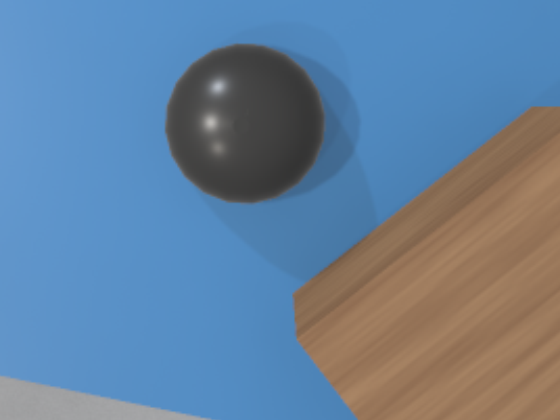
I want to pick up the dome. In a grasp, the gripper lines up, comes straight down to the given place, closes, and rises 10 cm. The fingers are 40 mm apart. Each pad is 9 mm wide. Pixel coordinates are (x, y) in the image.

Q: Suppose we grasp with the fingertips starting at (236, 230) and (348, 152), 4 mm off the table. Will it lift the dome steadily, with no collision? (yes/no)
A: no
